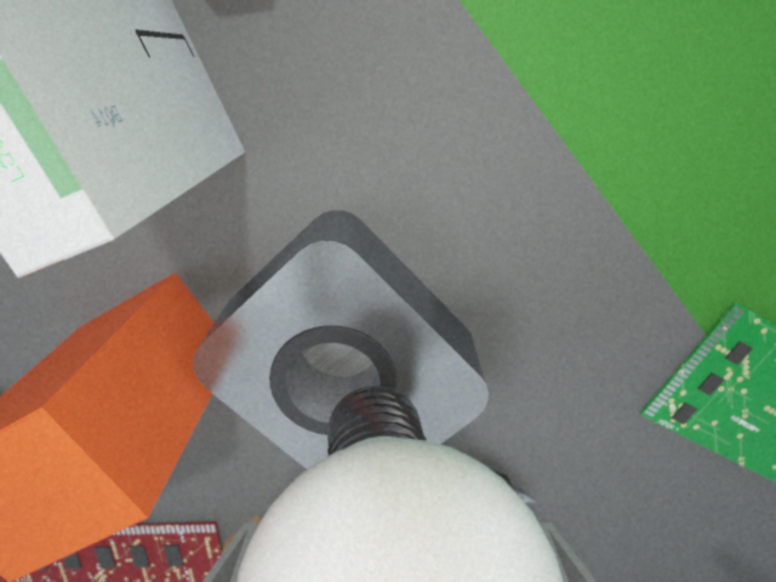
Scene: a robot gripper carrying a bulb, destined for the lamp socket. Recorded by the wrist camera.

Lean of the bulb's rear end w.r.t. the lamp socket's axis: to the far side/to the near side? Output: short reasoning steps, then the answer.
If it were straight, the bulb would be seen about 37° from end-on
It's seen about 32° from end-on
Its rear end leans 37 - 32 = 5° to the near side, so its leading end points to the far side
=> Near side

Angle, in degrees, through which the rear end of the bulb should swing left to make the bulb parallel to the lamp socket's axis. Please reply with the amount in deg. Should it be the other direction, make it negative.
5

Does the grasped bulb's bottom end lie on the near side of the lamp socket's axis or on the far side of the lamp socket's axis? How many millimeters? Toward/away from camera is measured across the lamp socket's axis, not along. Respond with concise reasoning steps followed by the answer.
Leading end at (373, 425), lamp socket at (333, 384)
Gap along the axis ≈ 9.5 mm
Pushed straight in, it lands at (374, 405)
Its miss has a component of 17.1 px to the far side
Scale that way ≈ 2.93 px/mm
Offset = 17.1 / 2.93 = 5.8 mm
=> Far side, 5.8 mm
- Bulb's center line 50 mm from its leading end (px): (393, 566)
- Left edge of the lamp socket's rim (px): (286, 380)
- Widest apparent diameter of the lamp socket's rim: 94 px
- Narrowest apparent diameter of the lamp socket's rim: 80 px
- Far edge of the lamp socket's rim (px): (330, 423)
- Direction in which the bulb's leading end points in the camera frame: [-0.10, -0.30, 0.95]
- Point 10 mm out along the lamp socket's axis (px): (329, 404)
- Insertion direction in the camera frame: [0.00, -0.39, 0.92]
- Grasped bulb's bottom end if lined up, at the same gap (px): (330, 403)
